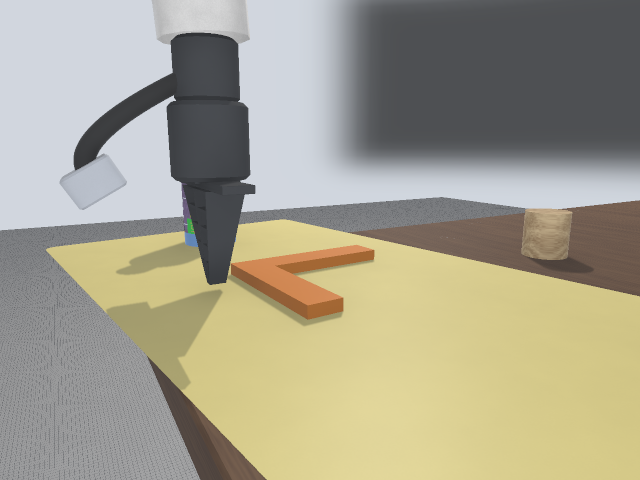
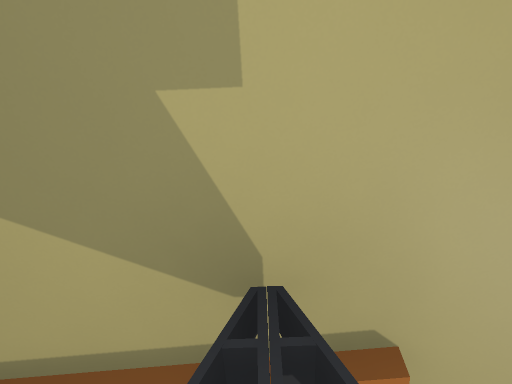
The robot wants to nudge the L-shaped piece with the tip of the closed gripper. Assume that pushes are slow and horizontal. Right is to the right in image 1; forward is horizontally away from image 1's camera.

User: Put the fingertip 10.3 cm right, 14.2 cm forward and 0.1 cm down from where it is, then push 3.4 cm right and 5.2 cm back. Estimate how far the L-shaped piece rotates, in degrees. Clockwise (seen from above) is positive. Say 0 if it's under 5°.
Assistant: 19
